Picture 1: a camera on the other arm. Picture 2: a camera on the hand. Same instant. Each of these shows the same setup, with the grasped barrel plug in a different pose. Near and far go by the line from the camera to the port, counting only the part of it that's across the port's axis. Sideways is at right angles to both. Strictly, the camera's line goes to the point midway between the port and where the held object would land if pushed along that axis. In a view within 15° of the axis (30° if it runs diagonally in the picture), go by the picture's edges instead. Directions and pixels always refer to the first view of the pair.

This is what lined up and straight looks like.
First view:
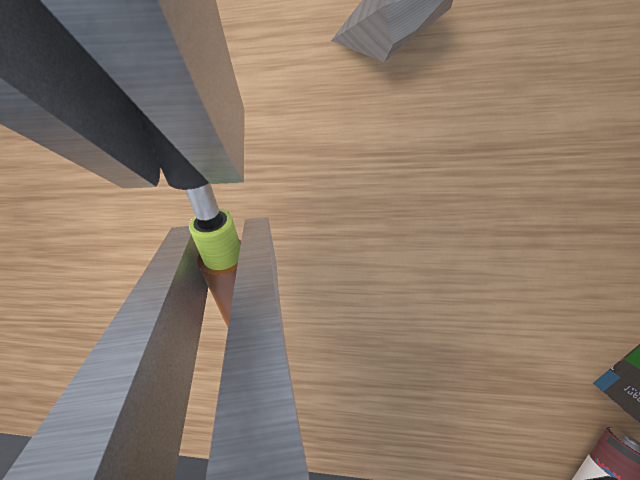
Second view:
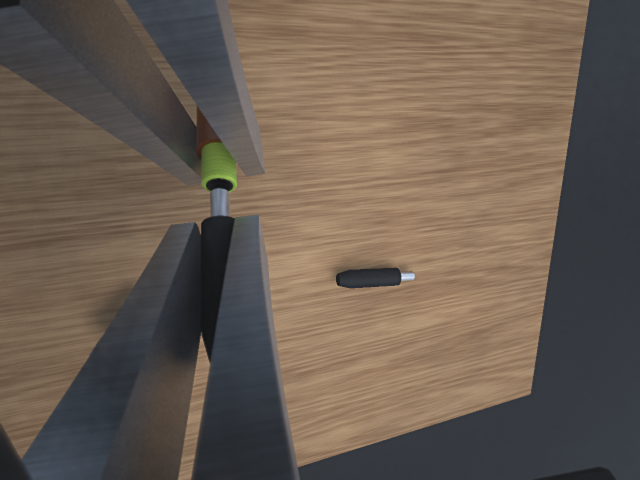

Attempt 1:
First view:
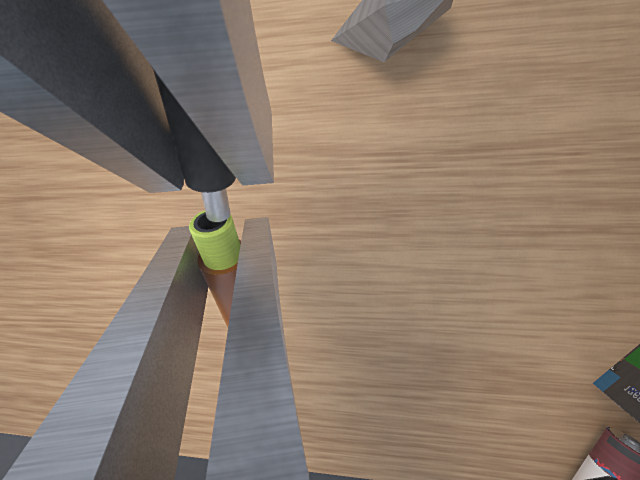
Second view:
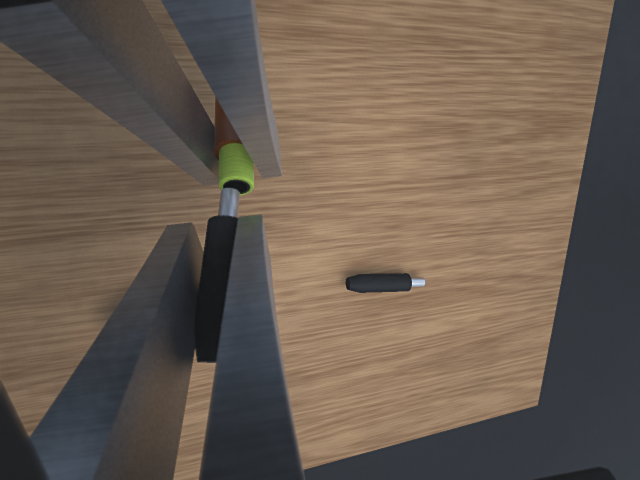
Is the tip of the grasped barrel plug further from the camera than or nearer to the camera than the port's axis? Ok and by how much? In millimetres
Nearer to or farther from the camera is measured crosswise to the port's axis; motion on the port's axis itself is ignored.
0.2 mm further
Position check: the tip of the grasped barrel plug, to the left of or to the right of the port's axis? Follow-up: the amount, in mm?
2.2 mm right

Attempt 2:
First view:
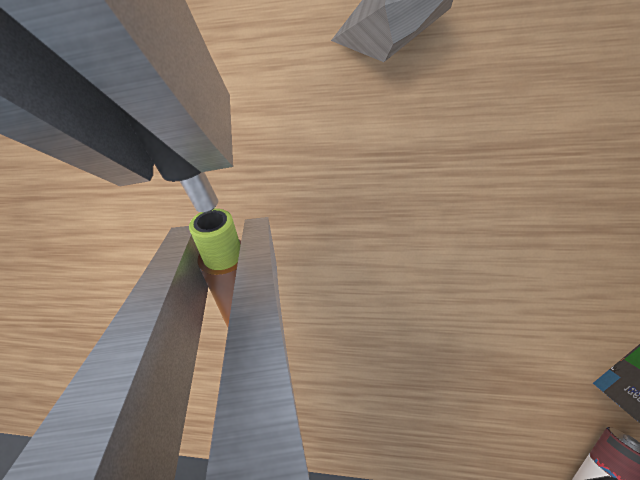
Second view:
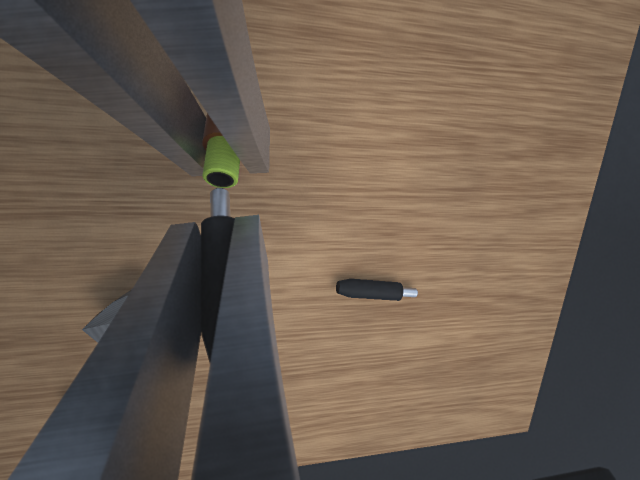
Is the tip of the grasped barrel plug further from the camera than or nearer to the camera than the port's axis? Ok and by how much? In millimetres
1.2 mm further
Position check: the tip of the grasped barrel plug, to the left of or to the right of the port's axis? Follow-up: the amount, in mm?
0.7 mm right

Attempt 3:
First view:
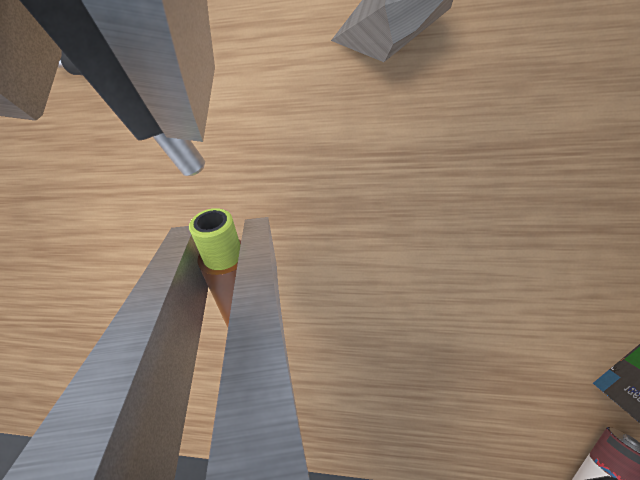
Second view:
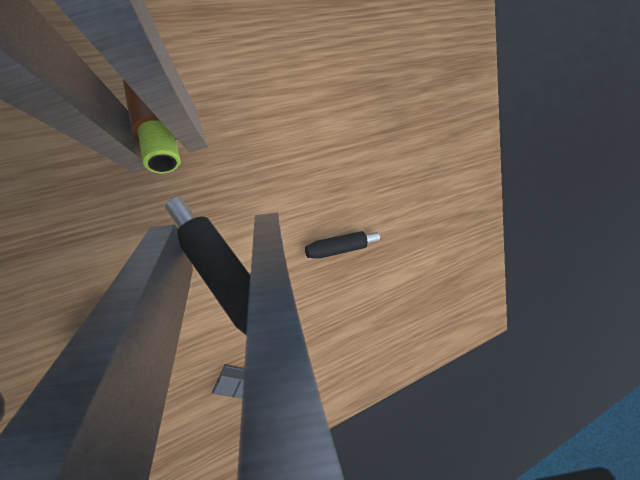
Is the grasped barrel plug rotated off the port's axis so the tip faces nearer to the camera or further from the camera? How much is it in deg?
9 deg nearer
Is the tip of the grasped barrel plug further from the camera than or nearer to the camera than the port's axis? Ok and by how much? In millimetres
2.0 mm further
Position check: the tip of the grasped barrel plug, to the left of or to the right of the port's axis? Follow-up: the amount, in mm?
0.9 mm right
